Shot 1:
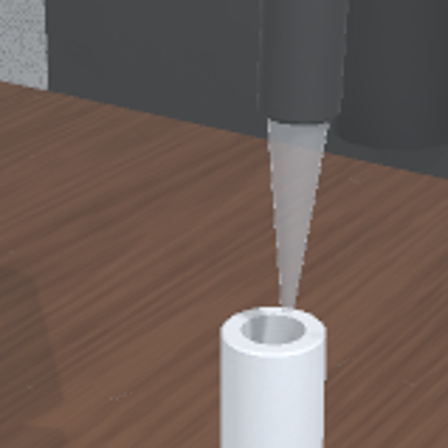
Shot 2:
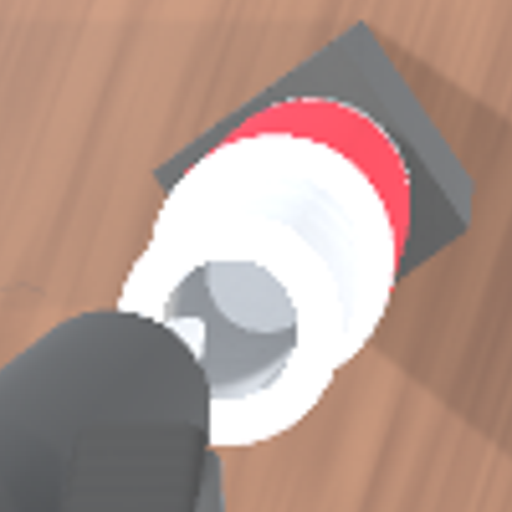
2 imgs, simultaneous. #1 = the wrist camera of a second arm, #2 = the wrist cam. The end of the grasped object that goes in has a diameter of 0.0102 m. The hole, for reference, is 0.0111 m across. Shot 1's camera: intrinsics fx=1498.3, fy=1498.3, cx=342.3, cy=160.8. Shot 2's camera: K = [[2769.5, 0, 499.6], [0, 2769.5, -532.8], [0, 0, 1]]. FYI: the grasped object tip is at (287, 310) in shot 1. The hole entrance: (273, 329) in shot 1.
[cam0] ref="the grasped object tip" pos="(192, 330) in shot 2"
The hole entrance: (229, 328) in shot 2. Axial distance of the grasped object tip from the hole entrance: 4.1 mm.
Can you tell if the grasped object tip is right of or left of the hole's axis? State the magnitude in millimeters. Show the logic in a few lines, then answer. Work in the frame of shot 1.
Leading end at (287, 310), hole at (273, 329)
Gap along the axis ≈ 4.1 mm
Pushed straight in, it lands at (287, 332)
Its miss has a component of 13.8 px right
Scale that way ≈ 5.86 px/mm
Offset = 13.8 / 5.86 = 2.4 mm
Answer: right, 2.4 mm

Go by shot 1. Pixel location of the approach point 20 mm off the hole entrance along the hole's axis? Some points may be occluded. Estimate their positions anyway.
(274, 222)

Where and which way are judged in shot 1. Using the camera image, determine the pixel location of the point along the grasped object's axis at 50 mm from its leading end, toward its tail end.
(303, 27)

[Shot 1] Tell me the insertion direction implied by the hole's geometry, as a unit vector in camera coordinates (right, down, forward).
[-0.03, 0.93, 0.36]

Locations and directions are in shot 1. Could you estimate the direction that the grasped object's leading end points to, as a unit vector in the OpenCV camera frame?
[-0.06, 0.93, 0.36]

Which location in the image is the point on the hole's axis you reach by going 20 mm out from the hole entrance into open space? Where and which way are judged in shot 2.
(202, 370)

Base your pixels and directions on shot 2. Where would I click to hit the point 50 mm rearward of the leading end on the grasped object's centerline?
(71, 456)

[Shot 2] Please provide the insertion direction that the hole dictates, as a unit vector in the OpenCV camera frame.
[0.00, 0.15, 0.99]

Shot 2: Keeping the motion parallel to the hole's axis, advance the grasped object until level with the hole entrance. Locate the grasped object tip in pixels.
(198, 322)
